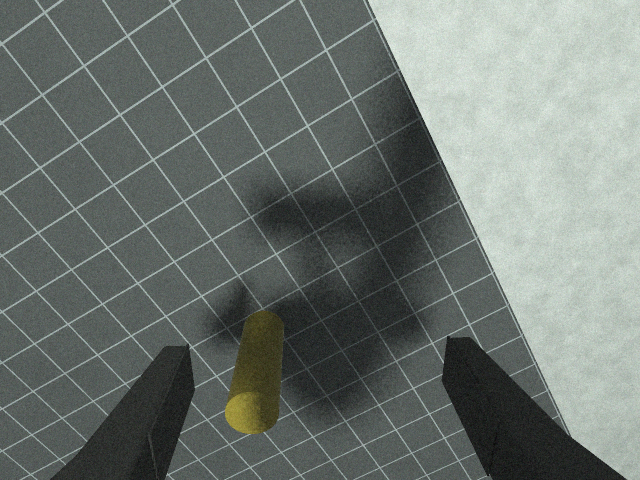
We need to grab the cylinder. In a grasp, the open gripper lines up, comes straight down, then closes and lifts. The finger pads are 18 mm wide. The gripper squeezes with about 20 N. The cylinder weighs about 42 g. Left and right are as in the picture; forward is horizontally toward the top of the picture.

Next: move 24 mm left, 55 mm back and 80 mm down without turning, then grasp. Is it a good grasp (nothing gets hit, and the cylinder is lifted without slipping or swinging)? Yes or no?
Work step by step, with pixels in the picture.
Open fingertips: [193, 357] and [342, 352]
Their height above the table: 57 mm
Way in: clear.
The fingers overlap it by 22 mm from their tips.
They only catch its edge, so the first finger pushes it aside.
Answer: No

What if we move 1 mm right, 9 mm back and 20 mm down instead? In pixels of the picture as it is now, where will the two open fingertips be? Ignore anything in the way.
[209, 351] and [425, 344]

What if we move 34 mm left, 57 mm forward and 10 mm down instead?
[54, 180] and [337, 176]

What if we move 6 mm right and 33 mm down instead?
[229, 312] and [433, 307]

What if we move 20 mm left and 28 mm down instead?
[157, 320] and [369, 314]
